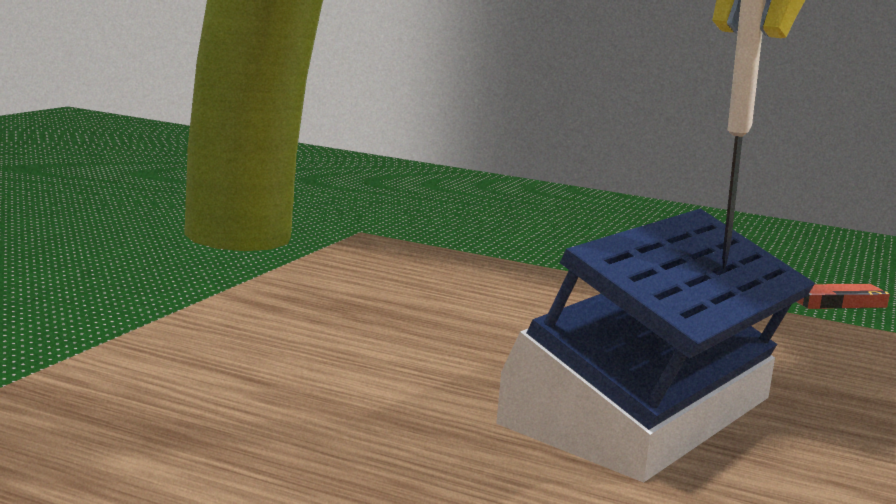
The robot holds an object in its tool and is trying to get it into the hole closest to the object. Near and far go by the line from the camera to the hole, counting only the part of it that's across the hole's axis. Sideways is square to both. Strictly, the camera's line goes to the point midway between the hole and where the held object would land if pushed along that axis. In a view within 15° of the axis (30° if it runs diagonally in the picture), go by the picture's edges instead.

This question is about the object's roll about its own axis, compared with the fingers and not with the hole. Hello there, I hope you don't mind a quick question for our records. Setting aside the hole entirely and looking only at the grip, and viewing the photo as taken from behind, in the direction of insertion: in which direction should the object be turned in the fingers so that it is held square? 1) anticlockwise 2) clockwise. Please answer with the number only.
2
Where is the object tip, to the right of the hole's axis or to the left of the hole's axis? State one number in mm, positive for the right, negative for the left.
-0.6
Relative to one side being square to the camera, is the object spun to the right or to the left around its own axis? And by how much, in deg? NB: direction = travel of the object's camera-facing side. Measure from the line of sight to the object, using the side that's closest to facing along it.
Left, 6 degrees
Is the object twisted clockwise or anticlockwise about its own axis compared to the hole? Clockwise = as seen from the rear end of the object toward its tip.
Anticlockwise
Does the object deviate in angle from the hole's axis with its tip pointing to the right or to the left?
Right
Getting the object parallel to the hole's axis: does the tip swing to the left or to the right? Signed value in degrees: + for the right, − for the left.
-21
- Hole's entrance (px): (725, 268)
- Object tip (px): (724, 266)
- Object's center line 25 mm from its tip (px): (730, 213)
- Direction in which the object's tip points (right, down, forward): [-0.01, 0.94, 0.35]
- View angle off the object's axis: 69 degrees
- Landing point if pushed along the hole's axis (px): (723, 269)
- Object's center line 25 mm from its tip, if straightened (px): (751, 219)
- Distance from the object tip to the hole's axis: 2.0 mm
